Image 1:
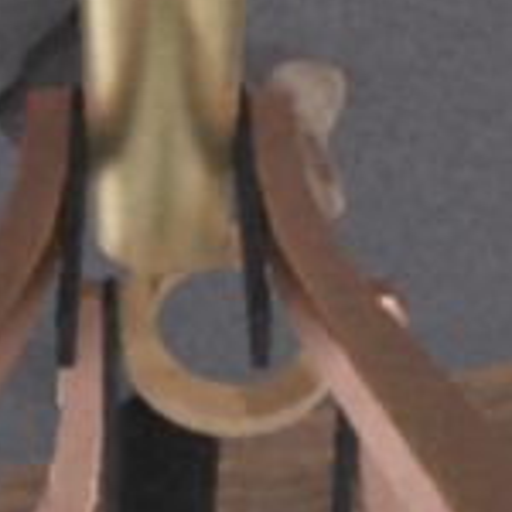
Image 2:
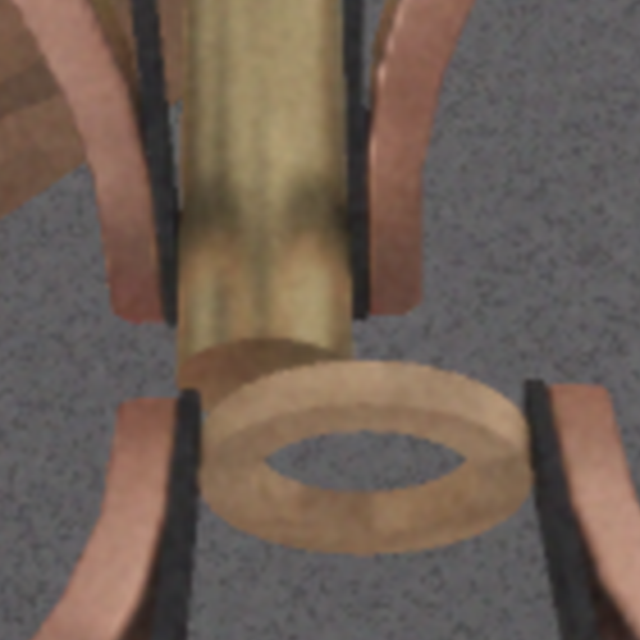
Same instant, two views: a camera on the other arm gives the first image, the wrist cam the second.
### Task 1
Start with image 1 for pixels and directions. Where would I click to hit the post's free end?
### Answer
(159, 216)
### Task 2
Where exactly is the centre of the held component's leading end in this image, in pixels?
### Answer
(231, 314)
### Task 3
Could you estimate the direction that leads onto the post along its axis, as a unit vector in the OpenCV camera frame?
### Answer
[0.00, -0.65, -0.76]
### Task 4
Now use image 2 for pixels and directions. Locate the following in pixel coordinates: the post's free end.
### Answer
(265, 381)
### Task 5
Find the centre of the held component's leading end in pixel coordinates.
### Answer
(364, 442)
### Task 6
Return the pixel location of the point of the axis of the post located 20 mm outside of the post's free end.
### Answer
(266, 584)
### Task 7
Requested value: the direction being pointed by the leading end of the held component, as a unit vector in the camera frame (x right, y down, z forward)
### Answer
[0.01, -0.84, 0.54]
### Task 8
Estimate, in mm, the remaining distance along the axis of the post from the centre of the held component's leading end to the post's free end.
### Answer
10.3 mm
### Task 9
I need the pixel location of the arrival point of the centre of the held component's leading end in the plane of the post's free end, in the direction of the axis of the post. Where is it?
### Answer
(360, 337)
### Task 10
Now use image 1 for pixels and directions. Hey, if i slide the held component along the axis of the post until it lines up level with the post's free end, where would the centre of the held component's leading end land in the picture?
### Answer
(235, 270)
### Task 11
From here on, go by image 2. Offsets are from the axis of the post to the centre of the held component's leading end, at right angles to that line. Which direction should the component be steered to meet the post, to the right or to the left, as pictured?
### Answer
It should be steered to the left.
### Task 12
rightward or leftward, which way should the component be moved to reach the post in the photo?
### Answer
leftward
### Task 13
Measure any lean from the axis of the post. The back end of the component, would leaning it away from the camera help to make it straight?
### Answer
Yes
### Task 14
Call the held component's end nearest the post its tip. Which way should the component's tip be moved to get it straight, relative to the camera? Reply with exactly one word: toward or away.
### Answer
toward
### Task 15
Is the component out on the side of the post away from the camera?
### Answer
No
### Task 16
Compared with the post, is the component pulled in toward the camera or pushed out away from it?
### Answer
Pulled in
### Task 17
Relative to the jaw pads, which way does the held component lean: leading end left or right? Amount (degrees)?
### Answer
Right, 1 deg
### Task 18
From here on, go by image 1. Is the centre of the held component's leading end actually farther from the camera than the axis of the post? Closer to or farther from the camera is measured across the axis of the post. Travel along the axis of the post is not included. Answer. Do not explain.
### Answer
No
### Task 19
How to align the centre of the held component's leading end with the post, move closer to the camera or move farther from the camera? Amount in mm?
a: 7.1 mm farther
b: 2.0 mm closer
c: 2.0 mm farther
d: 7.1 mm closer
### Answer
a
